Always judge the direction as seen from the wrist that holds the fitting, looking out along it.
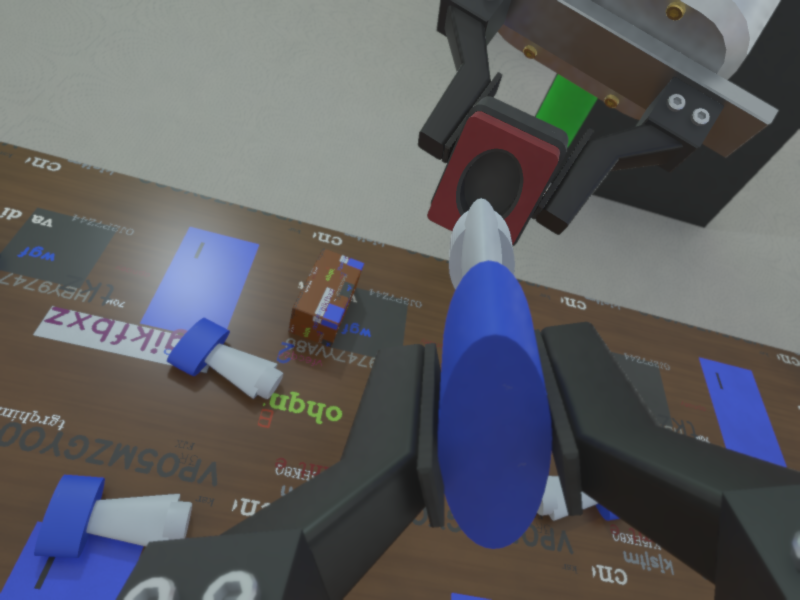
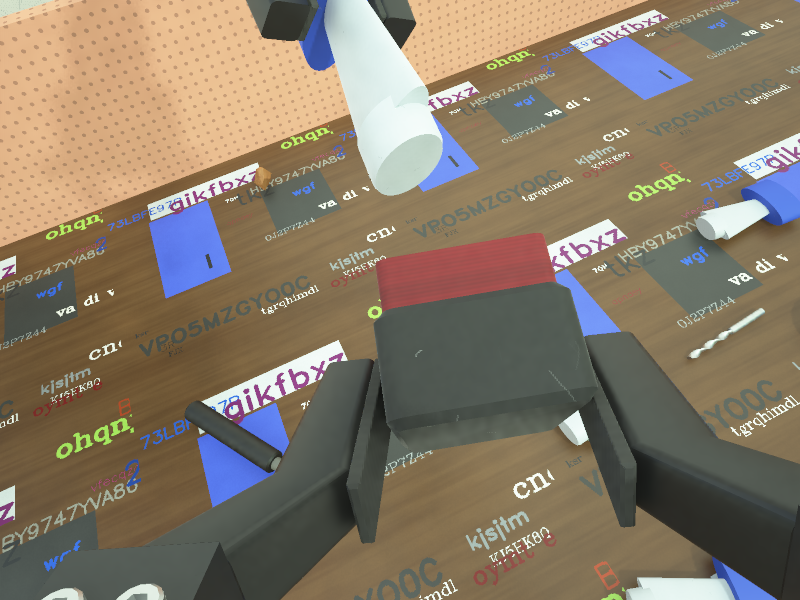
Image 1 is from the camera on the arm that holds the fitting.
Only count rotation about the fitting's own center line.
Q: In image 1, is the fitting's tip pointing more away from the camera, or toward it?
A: away
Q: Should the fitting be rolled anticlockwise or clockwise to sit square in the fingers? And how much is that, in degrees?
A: 7° anticlockwise
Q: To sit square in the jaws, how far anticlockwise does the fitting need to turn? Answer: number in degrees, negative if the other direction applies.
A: 7
